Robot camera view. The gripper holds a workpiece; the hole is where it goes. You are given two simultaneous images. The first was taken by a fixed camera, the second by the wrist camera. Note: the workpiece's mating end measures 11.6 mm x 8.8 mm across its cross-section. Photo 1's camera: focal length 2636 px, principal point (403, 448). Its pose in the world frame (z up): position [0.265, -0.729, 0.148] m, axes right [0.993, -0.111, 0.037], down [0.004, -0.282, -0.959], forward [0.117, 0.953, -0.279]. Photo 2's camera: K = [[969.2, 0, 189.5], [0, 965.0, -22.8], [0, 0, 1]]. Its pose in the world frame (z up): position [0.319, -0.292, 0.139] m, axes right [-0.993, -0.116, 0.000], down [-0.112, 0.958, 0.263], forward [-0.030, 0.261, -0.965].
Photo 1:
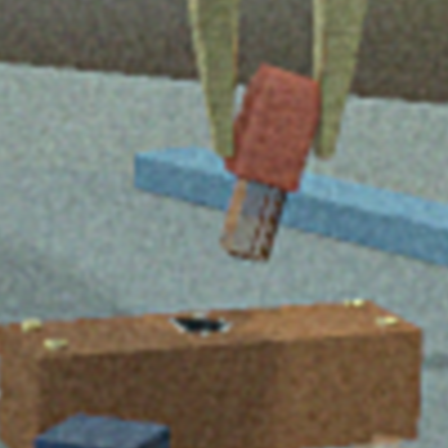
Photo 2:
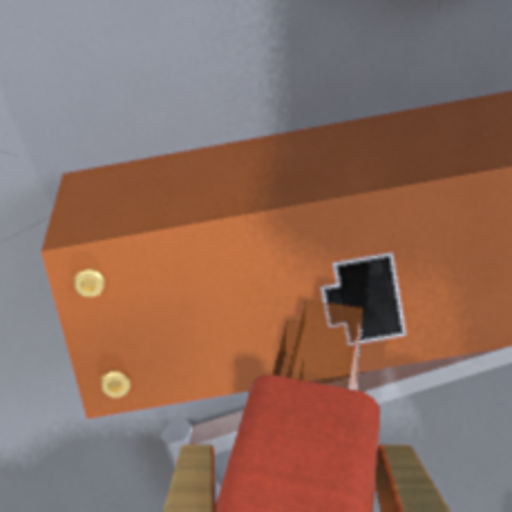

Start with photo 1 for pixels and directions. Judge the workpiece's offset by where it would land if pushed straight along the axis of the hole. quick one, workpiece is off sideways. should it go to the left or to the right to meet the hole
to the left
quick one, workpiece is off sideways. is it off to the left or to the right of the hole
to the right
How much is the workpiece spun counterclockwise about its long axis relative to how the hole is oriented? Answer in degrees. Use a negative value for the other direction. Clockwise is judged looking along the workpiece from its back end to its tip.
-11.4
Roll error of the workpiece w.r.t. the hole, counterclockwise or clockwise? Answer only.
clockwise
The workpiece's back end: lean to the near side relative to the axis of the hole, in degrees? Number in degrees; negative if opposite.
-5.8
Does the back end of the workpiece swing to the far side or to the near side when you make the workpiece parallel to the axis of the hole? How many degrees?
5.8 degrees to the near side
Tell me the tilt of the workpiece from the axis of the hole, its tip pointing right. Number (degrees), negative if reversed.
-14.6
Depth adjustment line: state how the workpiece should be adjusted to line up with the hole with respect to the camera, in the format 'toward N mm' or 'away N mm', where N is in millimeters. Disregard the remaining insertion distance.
away 2.7 mm
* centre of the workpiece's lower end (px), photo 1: (239, 254)
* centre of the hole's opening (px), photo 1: (197, 325)
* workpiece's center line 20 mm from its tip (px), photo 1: (266, 156)
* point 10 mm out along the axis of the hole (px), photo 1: (198, 276)
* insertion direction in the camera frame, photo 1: [-0.04, 0.96, 0.28]
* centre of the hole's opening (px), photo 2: (369, 299)
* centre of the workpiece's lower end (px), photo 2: (332, 343)
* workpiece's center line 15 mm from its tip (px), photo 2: (313, 435)
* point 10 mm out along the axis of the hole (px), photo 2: (384, 345)
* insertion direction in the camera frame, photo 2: [0.00, -0.26, 0.96]
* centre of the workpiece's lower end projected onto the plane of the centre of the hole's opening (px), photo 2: (316, 273)
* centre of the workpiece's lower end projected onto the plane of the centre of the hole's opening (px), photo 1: (237, 329)
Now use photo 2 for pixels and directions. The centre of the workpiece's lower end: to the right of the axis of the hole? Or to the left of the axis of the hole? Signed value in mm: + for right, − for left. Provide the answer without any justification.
-6.1
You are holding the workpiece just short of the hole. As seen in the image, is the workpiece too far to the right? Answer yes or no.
No
